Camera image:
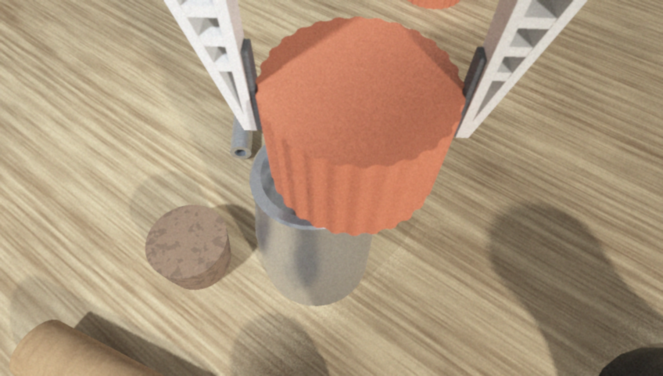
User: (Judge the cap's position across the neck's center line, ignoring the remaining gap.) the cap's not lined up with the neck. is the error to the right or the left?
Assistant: to the right
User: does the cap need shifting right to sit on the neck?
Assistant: no
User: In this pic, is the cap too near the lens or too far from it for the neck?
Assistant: Too near
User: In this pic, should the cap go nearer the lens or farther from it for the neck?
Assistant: Farther
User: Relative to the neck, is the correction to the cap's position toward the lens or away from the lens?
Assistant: Away from the lens
